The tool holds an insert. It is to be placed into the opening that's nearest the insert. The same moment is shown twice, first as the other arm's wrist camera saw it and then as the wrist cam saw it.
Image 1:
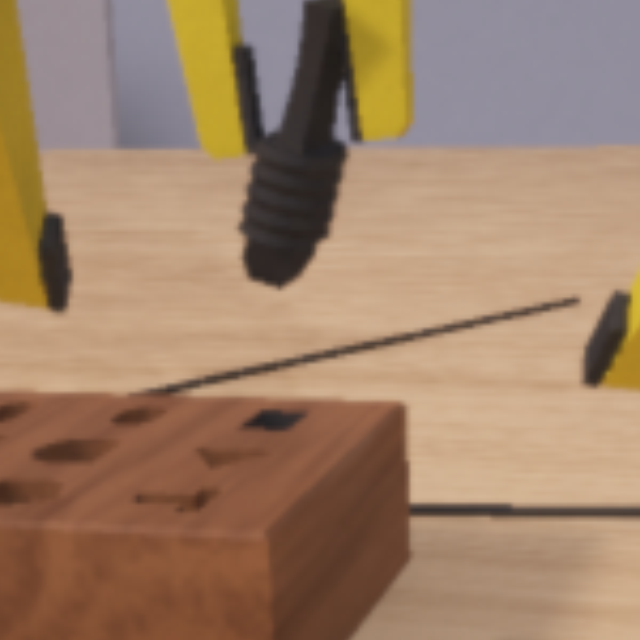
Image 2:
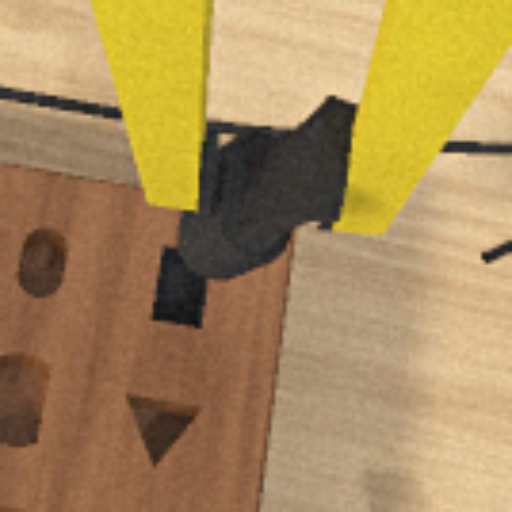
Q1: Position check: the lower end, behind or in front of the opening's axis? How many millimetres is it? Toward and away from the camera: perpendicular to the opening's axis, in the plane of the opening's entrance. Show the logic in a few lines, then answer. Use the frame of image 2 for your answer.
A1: Image 2: lower end at (200,226), opening at (182,286)
Image 1: lower end at (274,278), opening at (274,420)
Let g be the gap along the axis, d the offset away from image 2's camera, and s the offset to the right in image 2
s ≈ -0.3 mm
In image 2 it looks 8.6 mm out along the axis: 0.32 g + 0.95 d = 8.6
In image 1 it looks 20.2 mm out along the axis: 0.97 g + 0.2 d - 0.11 s = 20.2
Solving: g = 20.3 mm, d = 2.2 mm
Final answer: 2.2 mm behind

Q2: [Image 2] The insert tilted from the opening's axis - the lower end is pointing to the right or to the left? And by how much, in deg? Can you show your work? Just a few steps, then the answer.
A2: Lower end at (200,226)
30 mm back along its center line: (295,177)
If it were straight, that would be at (230,141)
The difference has a component of 73.8 px to the right
At about 8.42 px/mm, that's 73.8 / 8.42 = 8.8 mm
Its tail end leans asin(8.8 / 30) = 17° that way, so its lower end points to the left
Final answer: 17 degrees left

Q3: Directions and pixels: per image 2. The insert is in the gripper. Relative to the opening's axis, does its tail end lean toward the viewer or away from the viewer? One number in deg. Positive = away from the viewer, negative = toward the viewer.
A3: -2

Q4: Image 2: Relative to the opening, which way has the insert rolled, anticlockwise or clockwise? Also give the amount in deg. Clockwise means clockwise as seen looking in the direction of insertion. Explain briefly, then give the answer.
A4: Across its lower end, its midline runs from (194,254) to (206,199)
Matched to the opening, that would run from (196,254) to (205,198)
So it's rolled about 3° clockwise
Final answer: 3 degrees clockwise
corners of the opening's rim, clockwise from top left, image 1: (235,428), (261,410), (311,411), (287,430)
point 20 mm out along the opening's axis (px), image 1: (268,282)
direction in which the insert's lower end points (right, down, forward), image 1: [-0.21, 0.90, 0.38]
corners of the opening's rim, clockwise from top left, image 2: (162,244), (213,253), (201,328), (150,319)
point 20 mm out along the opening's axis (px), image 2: (197,242)
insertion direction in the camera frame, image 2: [-0.14, 0.30, 0.94]
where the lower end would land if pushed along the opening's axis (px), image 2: (185,272)
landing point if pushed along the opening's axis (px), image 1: (279,416)
